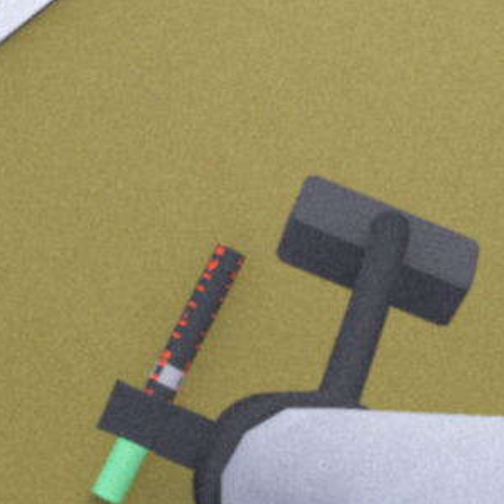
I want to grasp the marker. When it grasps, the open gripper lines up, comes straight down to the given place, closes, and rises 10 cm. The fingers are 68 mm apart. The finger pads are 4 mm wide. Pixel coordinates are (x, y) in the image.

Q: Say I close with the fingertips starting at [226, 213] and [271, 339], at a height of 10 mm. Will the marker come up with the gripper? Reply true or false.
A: false
